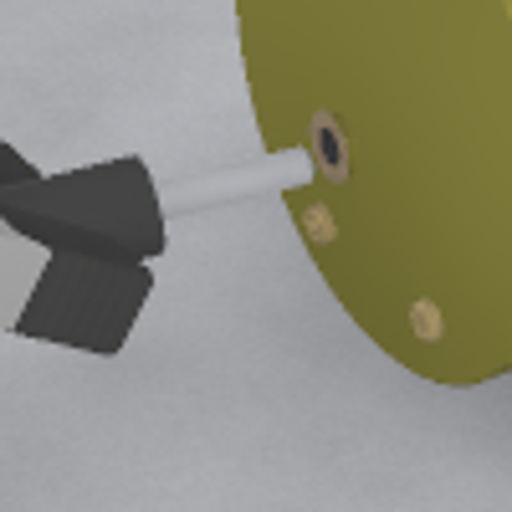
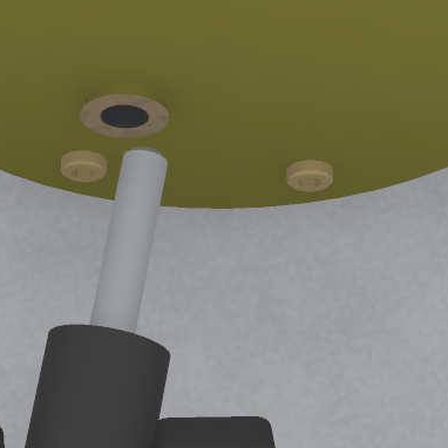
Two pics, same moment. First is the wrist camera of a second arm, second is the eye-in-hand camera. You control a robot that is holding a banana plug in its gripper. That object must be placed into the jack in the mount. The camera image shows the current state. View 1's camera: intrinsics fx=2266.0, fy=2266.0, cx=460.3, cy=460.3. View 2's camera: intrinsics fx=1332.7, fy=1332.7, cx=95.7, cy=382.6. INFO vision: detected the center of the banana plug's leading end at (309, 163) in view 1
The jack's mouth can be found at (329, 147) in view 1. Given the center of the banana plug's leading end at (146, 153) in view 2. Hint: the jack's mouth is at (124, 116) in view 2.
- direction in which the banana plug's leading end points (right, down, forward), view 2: [0.19, -0.95, 0.24]
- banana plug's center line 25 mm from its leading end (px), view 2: (93, 424)
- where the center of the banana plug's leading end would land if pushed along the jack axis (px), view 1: (339, 154)
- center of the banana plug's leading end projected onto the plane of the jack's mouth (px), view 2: (148, 116)
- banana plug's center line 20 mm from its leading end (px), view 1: (129, 209)
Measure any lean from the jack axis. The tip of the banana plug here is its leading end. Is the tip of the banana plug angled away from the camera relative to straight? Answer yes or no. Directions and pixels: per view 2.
no
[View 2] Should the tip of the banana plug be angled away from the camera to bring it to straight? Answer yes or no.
yes
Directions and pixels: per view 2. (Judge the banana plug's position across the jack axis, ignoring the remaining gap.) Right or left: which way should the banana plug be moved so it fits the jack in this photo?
left
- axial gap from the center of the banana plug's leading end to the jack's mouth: 4 mm
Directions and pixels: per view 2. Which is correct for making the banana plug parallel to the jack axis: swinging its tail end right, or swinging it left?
right
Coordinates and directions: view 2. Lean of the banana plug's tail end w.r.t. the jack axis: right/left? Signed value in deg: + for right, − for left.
-8.3
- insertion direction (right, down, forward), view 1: [0.84, -0.32, 0.44]
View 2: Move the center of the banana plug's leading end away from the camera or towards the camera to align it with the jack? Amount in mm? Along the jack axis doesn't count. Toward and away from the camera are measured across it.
0 mm
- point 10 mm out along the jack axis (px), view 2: (120, 219)
